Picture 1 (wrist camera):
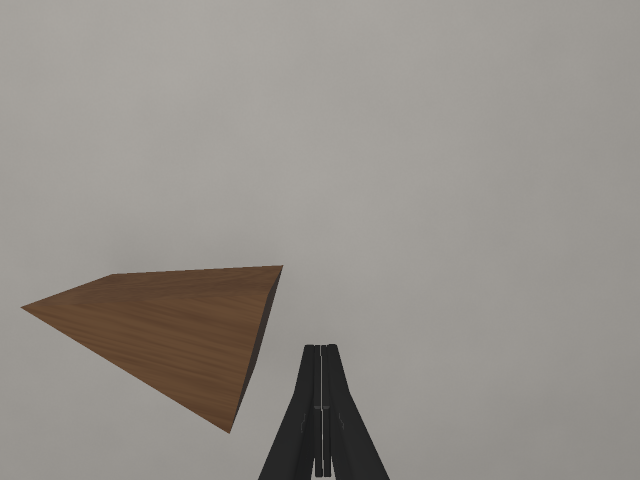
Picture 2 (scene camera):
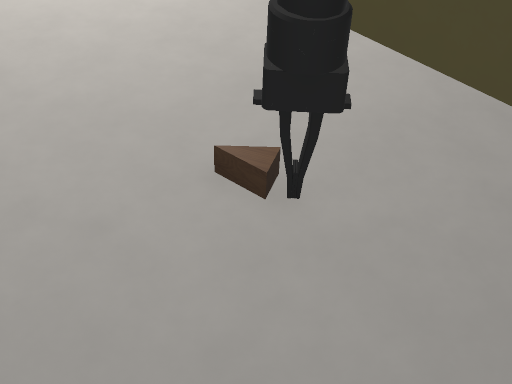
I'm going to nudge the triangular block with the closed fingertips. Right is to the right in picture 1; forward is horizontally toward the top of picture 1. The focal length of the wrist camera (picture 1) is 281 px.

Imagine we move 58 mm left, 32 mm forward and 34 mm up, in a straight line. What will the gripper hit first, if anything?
The triangular block

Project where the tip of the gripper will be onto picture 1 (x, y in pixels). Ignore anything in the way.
(103, 337)

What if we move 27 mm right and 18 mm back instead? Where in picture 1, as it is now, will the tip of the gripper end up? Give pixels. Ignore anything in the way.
(387, 411)

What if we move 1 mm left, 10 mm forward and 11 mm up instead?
(319, 362)

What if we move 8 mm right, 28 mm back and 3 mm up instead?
(341, 438)
